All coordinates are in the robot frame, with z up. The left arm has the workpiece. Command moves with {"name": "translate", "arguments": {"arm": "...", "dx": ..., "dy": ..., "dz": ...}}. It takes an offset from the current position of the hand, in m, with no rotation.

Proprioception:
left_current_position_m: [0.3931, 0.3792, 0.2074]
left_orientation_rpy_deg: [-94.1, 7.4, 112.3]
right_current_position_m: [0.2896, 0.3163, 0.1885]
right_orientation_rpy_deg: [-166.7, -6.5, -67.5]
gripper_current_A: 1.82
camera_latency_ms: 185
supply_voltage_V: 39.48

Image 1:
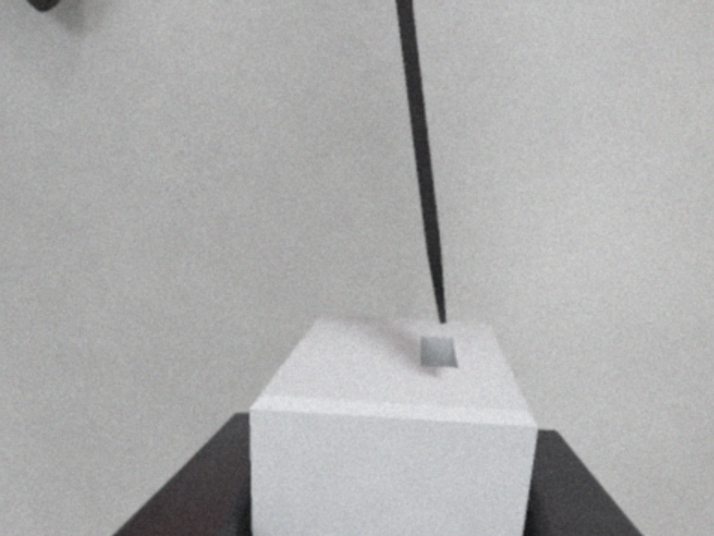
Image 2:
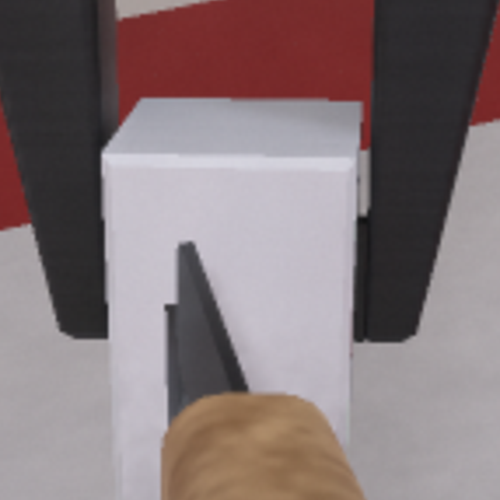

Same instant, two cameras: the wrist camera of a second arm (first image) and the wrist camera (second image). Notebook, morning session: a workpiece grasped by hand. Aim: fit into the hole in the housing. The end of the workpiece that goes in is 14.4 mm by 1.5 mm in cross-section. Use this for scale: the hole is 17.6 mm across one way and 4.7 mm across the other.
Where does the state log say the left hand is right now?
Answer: [0.3931, 0.3792, 0.2074]
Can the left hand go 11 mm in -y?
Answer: {"name": "translate", "arguments": {"arm": "left", "dx": 0.0000, "dy": -0.0110, "dz": 0.0000}}
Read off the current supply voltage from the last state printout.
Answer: 39.48 V
